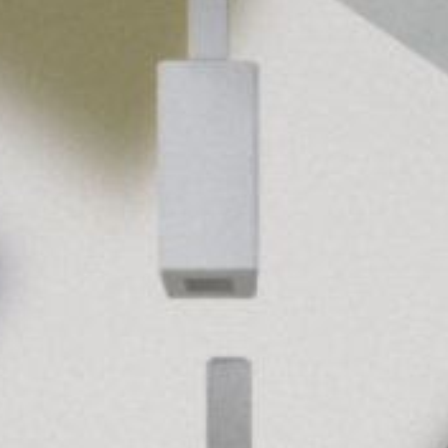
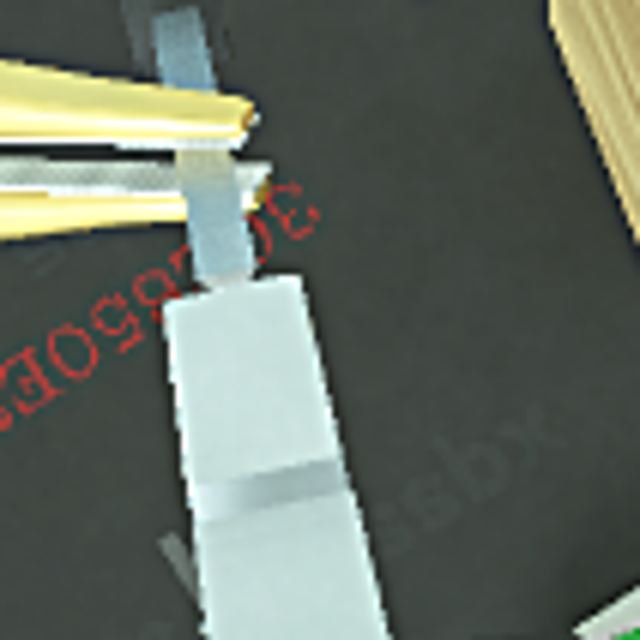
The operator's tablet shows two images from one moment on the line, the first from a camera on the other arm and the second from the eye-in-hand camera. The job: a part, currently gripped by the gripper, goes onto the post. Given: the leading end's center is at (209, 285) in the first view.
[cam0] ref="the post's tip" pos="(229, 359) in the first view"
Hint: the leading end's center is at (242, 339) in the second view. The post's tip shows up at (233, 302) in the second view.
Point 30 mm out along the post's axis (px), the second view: (278, 520)
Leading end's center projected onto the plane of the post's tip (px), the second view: (229, 280)
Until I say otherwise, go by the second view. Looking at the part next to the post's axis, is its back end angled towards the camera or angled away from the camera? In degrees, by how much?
0°
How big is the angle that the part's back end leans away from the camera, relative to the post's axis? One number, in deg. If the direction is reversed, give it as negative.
0
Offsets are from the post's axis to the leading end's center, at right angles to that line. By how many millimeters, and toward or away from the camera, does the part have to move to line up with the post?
2.4 mm away from the camera.
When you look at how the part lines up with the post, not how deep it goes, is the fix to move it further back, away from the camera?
Yes
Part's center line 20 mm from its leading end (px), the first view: (209, 123)
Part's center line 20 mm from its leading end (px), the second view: (270, 491)
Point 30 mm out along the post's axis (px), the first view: (229, 116)
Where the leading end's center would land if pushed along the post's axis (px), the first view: (209, 360)
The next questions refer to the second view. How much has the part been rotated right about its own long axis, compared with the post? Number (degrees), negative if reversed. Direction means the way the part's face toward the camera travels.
0
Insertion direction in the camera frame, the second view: [-0.06, -0.68, 0.73]
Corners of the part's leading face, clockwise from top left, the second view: (161, 300), (298, 269), (319, 376), (189, 405)
